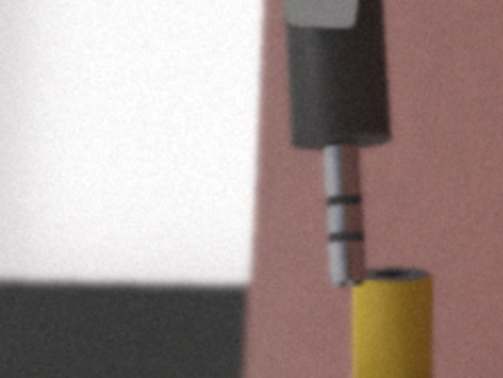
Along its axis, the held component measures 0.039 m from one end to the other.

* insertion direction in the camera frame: [0.00, 1.00, 0.09]
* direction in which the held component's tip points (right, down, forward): [0.07, 0.99, -0.15]
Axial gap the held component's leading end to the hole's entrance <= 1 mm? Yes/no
yes
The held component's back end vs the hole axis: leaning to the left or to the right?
left
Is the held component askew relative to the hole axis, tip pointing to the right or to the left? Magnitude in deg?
3.1 degrees right
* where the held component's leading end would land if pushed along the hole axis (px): [349, 291]
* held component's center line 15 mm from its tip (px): [341, 132]
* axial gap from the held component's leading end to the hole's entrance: 0 mm
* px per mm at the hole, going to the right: 9.7
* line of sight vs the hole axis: 79.0 degrees
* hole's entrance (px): [392, 274]
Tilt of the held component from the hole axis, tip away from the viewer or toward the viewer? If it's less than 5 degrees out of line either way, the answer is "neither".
toward
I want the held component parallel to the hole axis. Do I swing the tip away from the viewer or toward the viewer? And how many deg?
13.7 degrees away
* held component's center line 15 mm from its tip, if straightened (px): [348, 130]
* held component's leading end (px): [349, 286]
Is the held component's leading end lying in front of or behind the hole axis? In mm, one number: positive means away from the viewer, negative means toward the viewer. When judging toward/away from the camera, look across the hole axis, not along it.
-8
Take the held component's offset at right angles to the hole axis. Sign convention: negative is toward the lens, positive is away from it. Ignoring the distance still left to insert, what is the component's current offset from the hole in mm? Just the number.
-8
